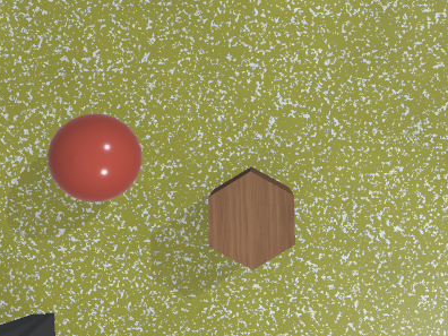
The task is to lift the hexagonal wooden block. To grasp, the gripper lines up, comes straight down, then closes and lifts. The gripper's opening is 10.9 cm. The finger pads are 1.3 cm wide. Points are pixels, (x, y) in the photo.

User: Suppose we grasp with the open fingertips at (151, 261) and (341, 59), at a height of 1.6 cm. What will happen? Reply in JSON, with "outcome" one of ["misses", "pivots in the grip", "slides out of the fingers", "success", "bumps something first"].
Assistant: {"outcome": "slides out of the fingers"}
